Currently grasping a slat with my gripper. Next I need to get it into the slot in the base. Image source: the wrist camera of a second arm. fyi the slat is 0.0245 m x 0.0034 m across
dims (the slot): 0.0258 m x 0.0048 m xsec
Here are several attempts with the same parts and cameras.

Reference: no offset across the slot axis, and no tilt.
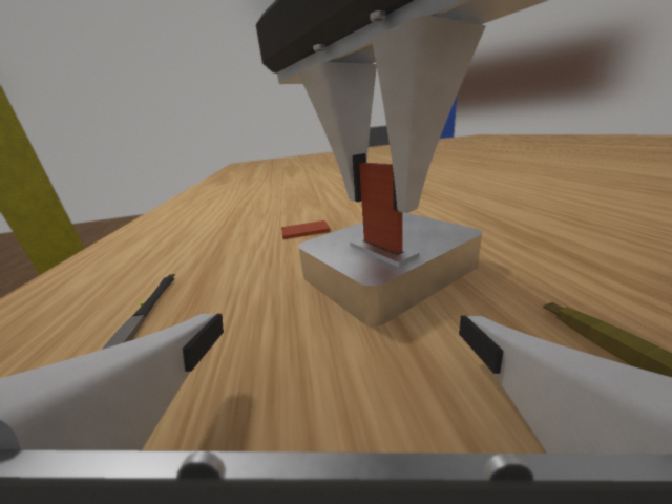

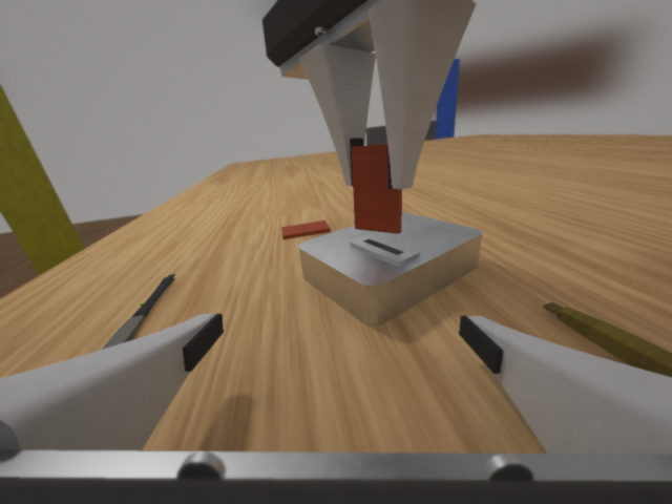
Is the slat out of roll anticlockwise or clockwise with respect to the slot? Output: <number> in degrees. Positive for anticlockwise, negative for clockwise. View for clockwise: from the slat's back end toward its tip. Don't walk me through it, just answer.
19
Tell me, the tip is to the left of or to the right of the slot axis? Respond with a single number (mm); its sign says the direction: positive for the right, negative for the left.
-2.2
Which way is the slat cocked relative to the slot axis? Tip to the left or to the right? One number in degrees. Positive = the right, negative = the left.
-1
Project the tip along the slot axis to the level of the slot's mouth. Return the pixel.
[377, 245]

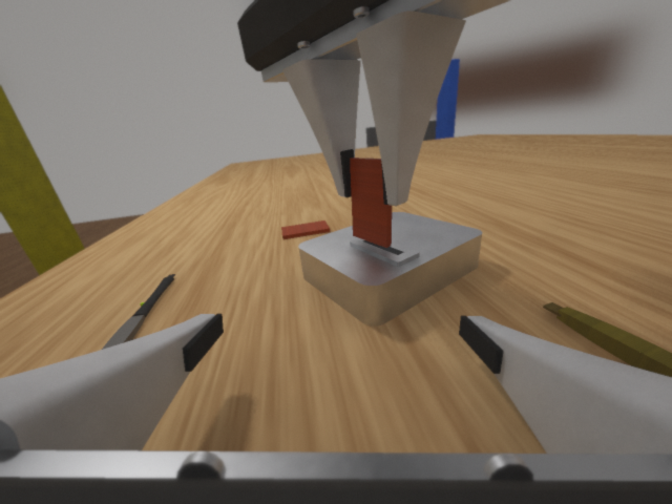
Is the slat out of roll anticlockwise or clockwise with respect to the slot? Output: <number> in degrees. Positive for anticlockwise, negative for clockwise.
3
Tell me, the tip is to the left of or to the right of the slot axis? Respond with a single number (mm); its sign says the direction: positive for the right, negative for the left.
-5.6
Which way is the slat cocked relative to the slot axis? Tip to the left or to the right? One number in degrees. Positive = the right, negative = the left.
-2
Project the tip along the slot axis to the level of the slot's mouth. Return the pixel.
[371, 245]

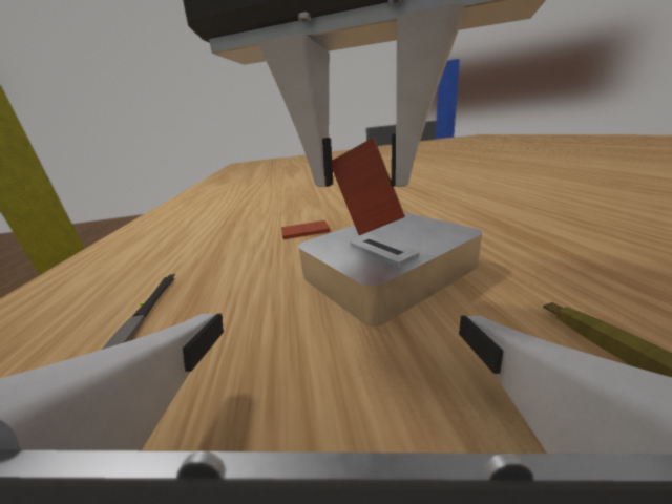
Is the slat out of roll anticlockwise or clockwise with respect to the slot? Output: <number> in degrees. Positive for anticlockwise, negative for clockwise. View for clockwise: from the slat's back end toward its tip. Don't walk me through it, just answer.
37
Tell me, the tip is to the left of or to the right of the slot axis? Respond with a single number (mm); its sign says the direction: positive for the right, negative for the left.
0.0
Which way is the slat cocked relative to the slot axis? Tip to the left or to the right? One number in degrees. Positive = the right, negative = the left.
20
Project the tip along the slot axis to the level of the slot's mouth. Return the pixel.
[382, 246]

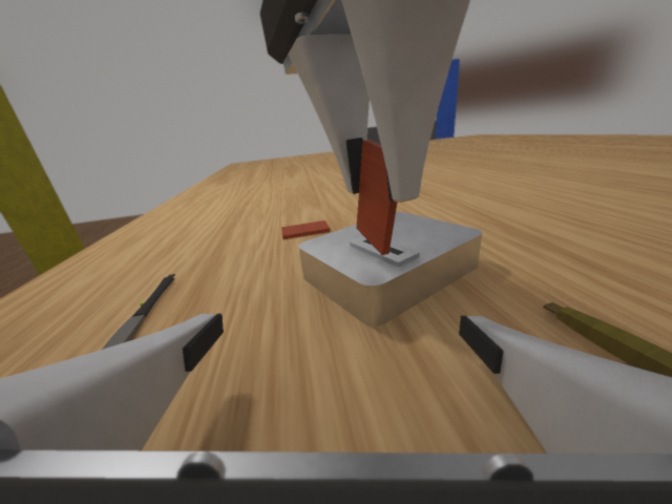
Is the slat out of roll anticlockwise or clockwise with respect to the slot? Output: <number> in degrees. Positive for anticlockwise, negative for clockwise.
-13
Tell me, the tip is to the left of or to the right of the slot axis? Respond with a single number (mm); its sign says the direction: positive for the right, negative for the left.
-5.0
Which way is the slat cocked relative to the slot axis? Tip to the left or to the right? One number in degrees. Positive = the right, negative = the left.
-8
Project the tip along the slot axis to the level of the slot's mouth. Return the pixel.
[372, 259]

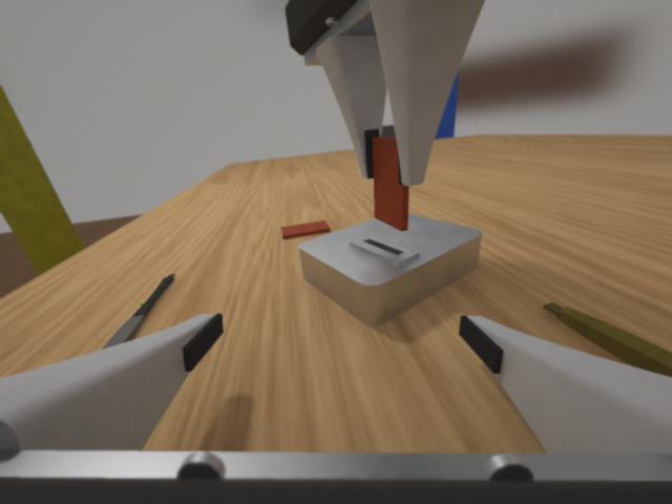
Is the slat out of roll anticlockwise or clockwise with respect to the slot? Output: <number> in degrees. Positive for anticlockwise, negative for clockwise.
-12
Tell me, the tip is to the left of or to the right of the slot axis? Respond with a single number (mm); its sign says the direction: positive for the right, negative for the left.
4.2
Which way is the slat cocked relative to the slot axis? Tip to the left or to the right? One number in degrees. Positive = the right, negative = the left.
-1
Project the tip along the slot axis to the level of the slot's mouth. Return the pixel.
[390, 243]

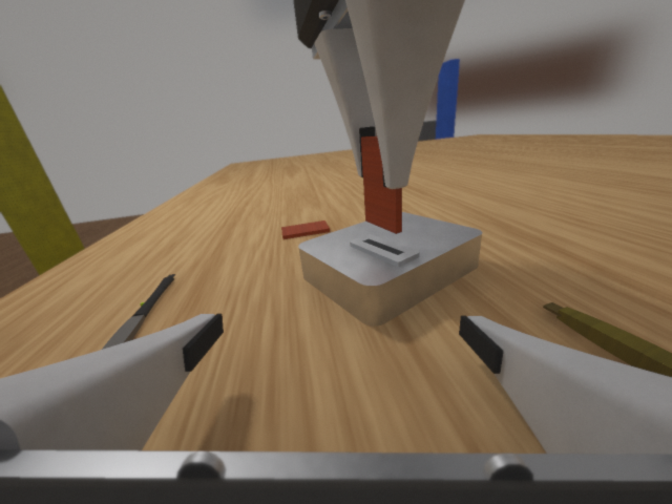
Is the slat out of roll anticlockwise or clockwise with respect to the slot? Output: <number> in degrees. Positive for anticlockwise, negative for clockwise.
-7
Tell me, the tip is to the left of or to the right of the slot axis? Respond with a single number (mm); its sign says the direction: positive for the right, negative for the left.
0.4
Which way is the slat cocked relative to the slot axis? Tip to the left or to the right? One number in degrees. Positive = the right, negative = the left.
0
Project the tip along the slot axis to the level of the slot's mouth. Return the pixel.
[383, 248]

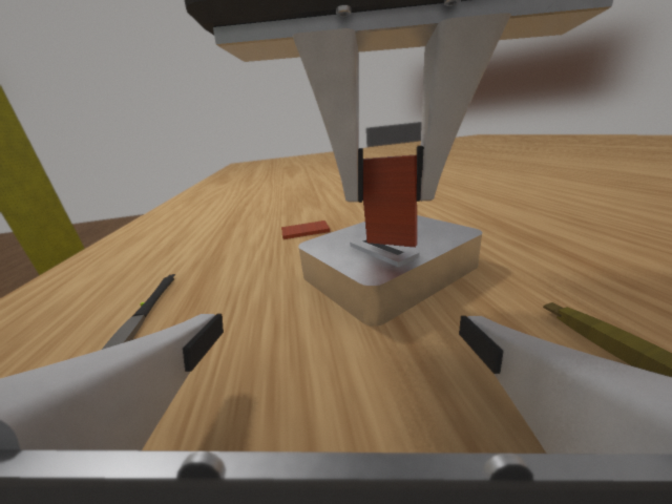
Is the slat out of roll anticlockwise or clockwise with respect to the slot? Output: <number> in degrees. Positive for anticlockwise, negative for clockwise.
24
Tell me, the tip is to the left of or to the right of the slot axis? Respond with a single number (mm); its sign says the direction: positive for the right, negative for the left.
4.5
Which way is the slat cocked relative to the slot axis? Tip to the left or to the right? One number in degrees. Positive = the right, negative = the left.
2
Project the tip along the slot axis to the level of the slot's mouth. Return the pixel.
[391, 249]
